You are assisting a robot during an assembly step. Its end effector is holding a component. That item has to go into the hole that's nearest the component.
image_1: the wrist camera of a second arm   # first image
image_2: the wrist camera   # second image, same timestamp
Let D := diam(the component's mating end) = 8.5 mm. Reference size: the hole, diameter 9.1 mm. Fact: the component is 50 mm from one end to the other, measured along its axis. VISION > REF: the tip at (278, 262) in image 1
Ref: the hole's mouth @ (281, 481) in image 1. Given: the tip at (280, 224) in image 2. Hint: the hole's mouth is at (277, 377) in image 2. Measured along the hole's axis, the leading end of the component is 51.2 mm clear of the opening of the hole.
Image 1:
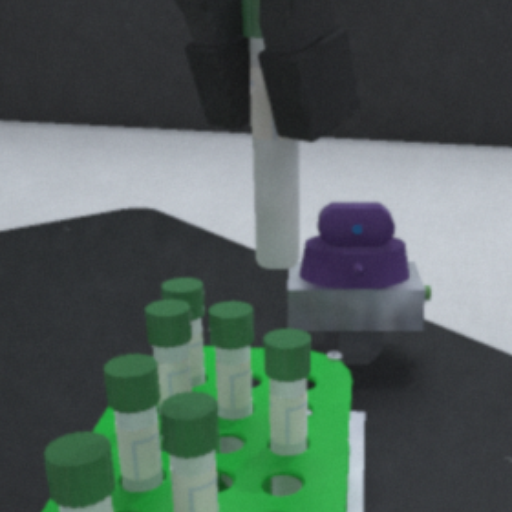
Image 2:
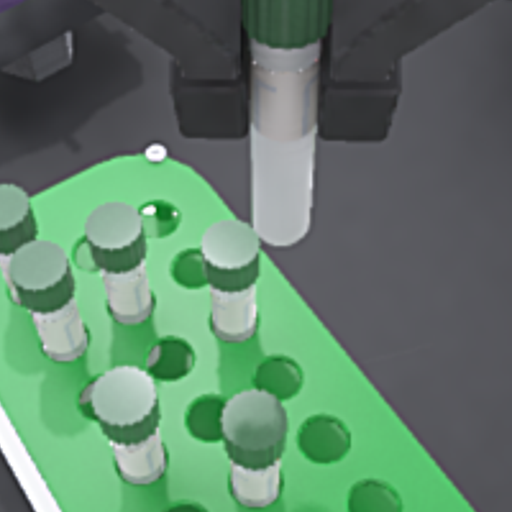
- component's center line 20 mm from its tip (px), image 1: (276, 159)
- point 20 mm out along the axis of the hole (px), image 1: (280, 402)
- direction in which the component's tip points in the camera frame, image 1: [-0.03, 0.92, 0.39]
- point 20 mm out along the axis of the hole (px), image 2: (278, 327)
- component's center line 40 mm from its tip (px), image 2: (286, 25)
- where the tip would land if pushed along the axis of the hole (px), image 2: (276, 377)
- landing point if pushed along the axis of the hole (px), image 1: (281, 481)
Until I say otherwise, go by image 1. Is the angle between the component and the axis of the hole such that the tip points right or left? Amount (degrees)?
0.0 degrees
